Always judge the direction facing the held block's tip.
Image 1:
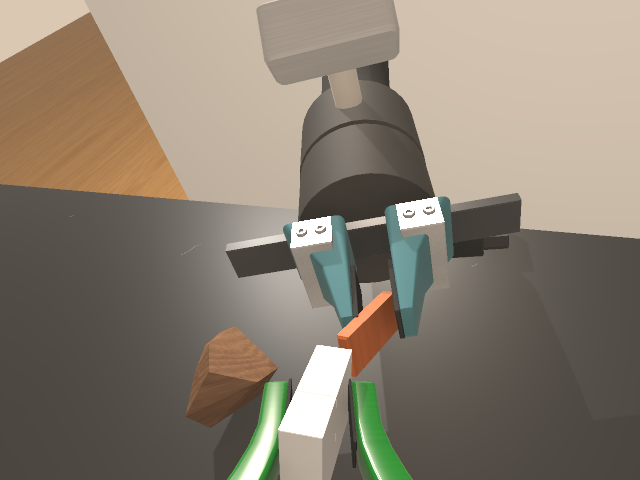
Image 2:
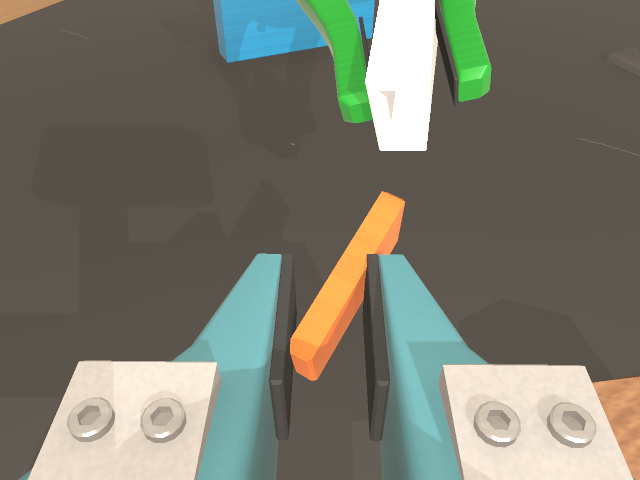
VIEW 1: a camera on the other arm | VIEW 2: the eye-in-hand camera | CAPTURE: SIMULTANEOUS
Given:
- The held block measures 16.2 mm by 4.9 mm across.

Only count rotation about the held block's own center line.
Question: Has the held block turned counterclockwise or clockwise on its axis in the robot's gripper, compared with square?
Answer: Clockwise
